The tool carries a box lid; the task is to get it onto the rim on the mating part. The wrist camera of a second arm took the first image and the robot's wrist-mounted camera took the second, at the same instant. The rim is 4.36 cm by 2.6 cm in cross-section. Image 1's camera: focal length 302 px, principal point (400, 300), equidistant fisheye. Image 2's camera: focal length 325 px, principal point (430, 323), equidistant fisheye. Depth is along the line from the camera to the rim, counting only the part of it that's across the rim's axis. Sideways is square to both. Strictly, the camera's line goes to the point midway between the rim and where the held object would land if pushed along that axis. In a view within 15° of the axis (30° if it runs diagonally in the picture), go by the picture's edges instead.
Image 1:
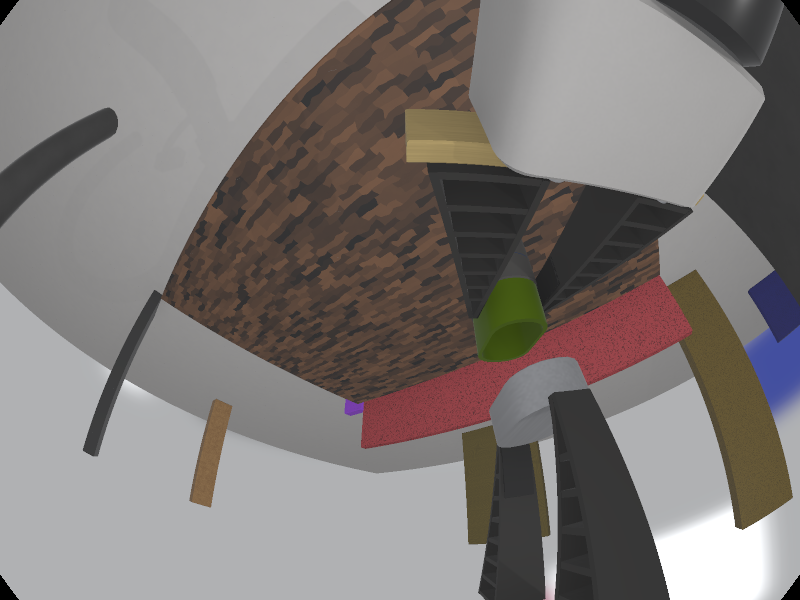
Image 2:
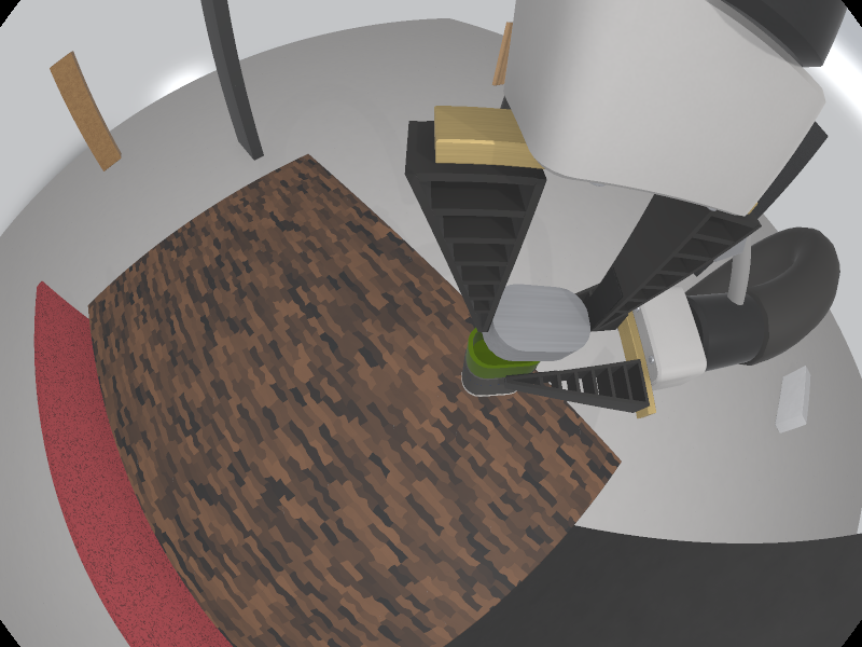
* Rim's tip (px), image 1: (511, 343)
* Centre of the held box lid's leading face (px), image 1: (531, 390)
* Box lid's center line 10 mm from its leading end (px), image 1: (538, 412)
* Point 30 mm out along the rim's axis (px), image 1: (522, 408)
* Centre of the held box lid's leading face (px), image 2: (530, 329)
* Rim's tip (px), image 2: (508, 344)
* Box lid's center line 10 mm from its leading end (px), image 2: (538, 322)
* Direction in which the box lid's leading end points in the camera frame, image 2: [-0.13, 0.35, 0.93]
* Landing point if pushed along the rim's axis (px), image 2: (519, 348)
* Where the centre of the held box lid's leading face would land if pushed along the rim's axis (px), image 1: (521, 336)
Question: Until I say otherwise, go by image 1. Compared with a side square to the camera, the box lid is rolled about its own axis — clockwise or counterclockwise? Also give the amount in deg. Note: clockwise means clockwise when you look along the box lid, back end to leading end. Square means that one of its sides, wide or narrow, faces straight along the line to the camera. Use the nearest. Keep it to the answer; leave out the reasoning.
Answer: 29° clockwise
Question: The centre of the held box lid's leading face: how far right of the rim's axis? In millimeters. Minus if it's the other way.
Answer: +5
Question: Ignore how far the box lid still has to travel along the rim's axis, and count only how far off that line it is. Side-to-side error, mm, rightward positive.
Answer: 5 mm
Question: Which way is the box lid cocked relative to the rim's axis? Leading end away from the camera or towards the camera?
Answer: Away
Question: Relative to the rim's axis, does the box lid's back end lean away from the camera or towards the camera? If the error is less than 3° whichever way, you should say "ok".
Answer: Towards
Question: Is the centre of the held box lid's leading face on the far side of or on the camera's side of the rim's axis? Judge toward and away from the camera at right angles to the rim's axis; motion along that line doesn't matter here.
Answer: Camera's side
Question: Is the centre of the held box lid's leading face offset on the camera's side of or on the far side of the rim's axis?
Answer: Camera's side
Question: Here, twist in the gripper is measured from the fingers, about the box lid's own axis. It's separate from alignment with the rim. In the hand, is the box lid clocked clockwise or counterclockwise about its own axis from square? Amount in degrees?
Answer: 0°
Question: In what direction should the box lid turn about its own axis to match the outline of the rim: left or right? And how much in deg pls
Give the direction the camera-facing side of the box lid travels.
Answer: 1° left
